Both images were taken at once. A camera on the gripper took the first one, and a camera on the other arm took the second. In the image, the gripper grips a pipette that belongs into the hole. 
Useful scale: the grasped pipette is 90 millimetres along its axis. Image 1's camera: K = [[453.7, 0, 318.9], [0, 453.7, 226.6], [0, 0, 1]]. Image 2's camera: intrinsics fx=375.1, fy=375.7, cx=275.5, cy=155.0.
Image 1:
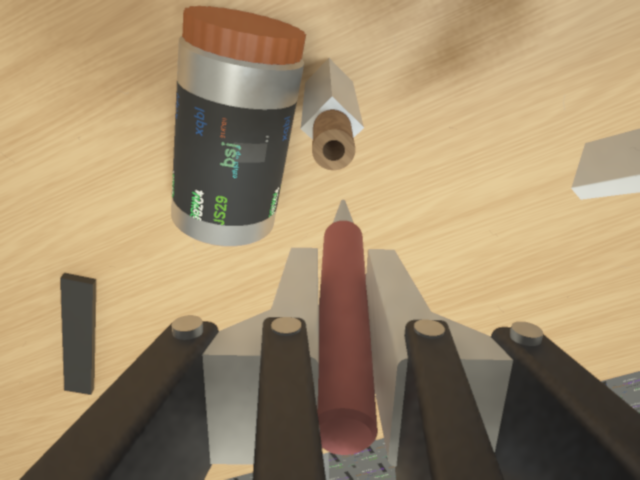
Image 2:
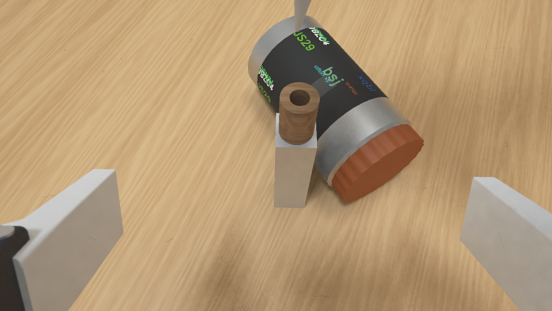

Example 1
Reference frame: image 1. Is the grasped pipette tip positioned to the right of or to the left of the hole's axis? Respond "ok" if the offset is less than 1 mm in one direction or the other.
right
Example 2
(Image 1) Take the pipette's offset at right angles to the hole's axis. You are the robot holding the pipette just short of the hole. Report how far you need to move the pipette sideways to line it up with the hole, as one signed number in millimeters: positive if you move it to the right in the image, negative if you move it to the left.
-2 mm
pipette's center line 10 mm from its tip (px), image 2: (301, 6)
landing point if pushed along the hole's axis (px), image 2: (291, 96)
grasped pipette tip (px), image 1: (343, 201)
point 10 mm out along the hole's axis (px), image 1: (334, 160)
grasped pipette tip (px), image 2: (297, 29)
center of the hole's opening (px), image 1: (333, 150)
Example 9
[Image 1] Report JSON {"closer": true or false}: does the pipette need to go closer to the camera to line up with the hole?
{"closer": true}
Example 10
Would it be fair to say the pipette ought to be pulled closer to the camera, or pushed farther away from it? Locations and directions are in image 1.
pulled
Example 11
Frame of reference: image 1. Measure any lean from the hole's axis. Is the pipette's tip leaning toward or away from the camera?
It's leaning away from the camera.
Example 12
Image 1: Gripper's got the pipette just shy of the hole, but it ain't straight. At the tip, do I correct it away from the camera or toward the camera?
Toward
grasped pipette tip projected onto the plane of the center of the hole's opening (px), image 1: (339, 157)
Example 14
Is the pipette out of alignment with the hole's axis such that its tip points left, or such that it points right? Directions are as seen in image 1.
right
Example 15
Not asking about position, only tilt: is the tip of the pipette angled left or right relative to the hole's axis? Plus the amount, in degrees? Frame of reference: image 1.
2 deg right
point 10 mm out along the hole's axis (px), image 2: (301, 82)
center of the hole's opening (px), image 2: (299, 97)
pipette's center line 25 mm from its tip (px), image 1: (343, 239)
